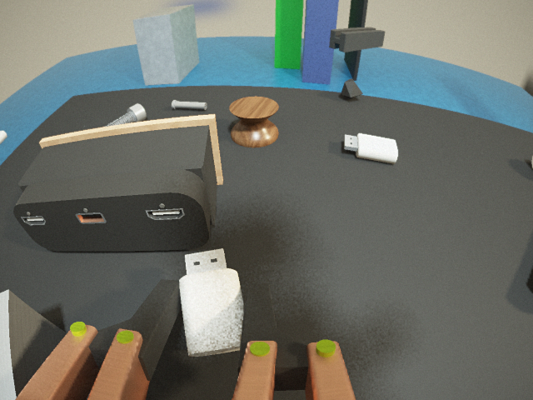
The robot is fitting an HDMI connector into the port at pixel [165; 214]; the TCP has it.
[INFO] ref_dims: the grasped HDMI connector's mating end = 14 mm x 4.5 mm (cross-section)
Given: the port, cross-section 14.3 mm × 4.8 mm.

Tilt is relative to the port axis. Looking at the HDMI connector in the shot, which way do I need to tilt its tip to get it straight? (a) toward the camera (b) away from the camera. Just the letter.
b

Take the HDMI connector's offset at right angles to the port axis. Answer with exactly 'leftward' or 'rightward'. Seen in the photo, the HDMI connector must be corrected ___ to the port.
leftward

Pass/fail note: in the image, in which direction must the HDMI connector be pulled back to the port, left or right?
Left

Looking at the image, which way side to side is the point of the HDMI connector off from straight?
Left
